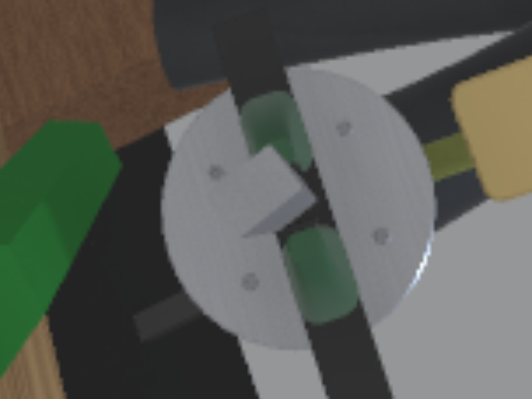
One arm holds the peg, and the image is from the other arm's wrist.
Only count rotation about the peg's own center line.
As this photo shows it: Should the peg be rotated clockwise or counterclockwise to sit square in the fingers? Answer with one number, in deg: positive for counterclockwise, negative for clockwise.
-19
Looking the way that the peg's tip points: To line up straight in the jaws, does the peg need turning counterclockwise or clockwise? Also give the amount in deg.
counterclockwise, 19 deg
